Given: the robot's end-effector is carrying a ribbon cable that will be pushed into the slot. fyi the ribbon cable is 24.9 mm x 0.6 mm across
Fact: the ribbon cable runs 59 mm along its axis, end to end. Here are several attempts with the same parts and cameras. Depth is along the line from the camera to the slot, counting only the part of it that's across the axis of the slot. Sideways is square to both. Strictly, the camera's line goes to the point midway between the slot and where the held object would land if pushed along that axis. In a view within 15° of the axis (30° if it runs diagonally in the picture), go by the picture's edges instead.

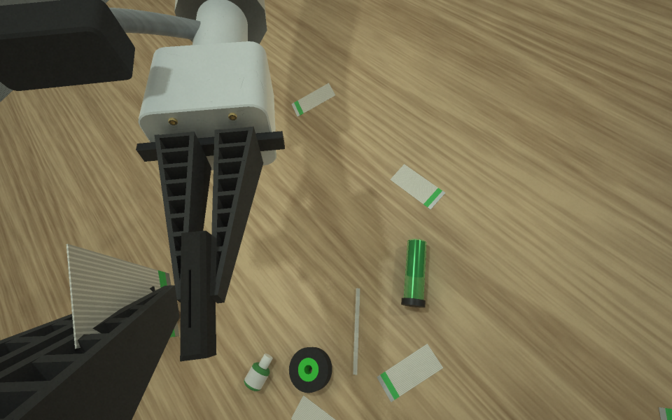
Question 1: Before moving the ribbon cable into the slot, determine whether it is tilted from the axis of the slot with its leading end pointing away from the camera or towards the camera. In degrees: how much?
0 degrees

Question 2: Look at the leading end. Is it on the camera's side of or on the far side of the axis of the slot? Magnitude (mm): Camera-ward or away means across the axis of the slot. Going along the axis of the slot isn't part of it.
1.1 mm to the camera's side

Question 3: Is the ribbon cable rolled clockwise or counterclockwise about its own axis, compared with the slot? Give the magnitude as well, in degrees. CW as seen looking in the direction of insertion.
10 degrees counterclockwise
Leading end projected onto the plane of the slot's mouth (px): (190, 305)
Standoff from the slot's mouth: 18.6 mm

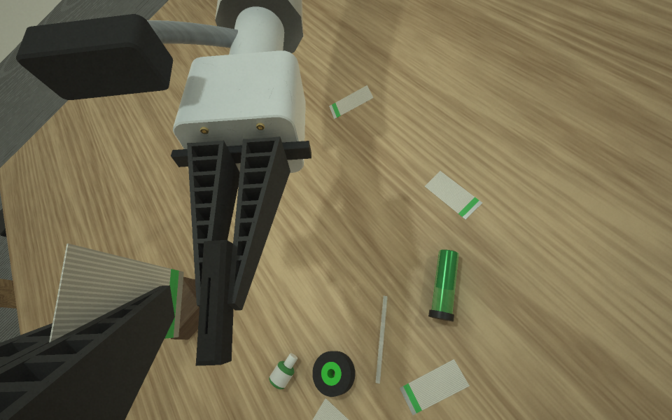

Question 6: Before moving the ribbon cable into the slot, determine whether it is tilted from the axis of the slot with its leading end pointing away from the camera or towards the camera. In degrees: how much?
0 degrees

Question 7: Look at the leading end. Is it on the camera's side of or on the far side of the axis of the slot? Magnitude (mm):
0.0 mm

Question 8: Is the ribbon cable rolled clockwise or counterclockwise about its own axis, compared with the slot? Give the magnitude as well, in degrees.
0 degrees
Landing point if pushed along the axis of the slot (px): (207, 305)
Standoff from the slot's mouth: 26.1 mm

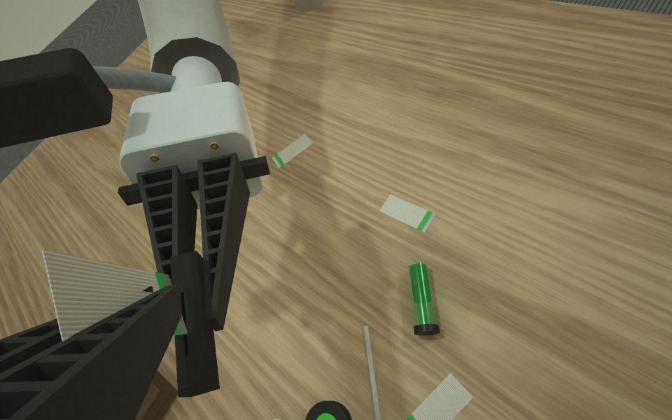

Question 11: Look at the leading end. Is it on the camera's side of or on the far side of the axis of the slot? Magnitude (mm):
4.1 mm to the far side

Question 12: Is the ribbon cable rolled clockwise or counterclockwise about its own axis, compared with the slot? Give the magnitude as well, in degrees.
10 degrees counterclockwise
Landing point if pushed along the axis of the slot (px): (183, 307)
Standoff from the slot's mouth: 6.3 mm

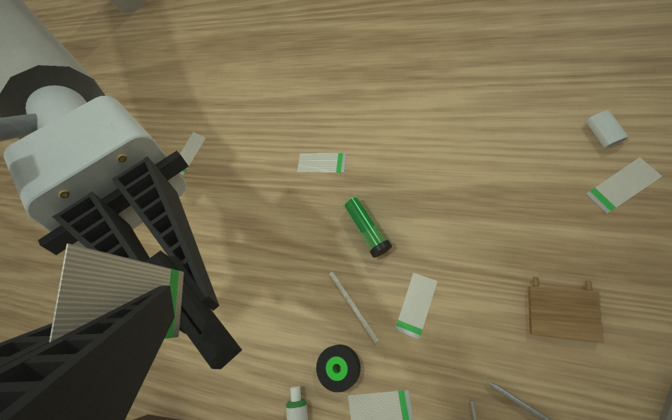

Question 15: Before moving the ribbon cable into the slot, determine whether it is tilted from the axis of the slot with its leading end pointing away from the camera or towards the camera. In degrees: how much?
1 degree towards

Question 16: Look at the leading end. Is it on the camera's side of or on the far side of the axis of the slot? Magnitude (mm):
2.1 mm to the camera's side

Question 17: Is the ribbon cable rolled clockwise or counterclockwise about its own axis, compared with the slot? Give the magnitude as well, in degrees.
41 degrees clockwise
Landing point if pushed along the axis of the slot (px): (190, 308)
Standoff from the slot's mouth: 11.3 mm

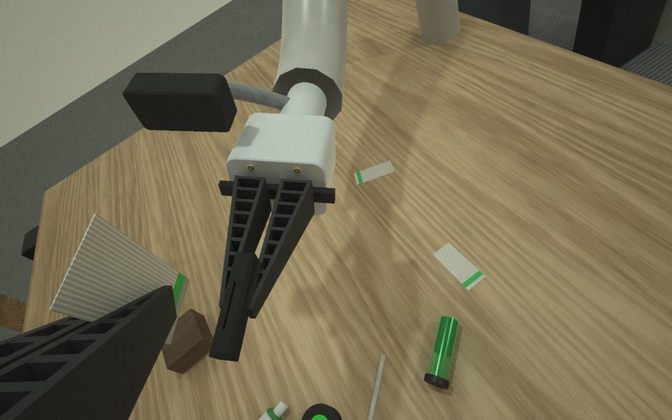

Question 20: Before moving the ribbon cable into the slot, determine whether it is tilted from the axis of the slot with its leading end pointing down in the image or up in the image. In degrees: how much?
1 degree up

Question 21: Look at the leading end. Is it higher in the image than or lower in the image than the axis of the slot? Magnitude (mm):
14.8 mm lower

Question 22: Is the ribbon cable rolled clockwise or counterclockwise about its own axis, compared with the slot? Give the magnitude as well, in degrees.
0 degrees
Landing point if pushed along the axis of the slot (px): (221, 333)
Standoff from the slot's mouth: 50.7 mm

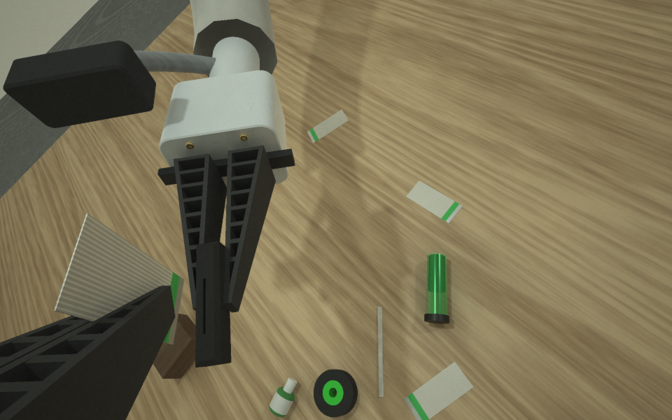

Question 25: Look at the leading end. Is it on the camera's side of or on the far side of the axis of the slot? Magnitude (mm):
2.3 mm to the camera's side

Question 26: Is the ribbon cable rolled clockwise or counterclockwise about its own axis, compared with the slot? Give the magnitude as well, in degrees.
6 degrees clockwise
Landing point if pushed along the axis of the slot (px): (204, 317)
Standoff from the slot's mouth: 26.1 mm

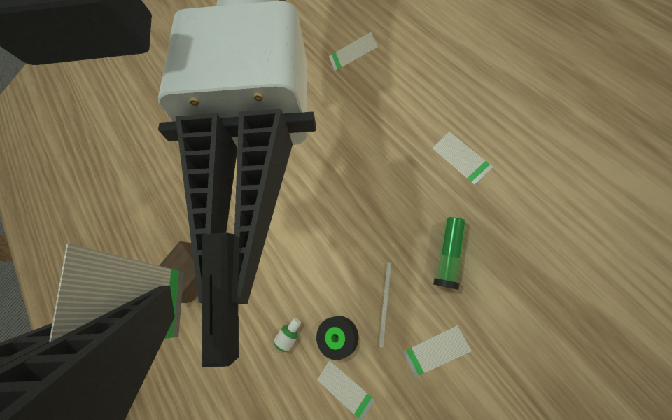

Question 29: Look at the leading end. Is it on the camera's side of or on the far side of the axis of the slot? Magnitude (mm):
5.6 mm to the far side

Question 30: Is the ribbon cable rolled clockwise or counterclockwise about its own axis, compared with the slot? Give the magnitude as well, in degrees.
0 degrees
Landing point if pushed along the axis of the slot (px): (196, 299)
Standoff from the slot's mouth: 14.1 mm

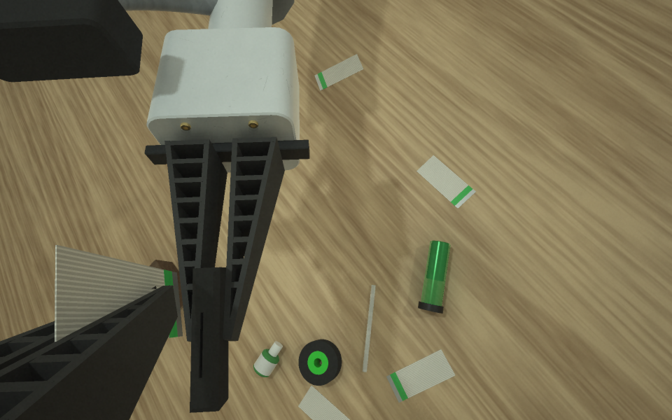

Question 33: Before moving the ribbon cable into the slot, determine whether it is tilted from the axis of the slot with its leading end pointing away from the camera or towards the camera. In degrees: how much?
2 degrees towards

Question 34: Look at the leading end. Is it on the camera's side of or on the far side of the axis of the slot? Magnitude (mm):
0.4 mm to the far side

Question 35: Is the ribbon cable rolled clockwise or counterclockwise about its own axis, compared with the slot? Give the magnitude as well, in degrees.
11 degrees counterclockwise
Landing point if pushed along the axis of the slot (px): (186, 302)
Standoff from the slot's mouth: 7.5 mm
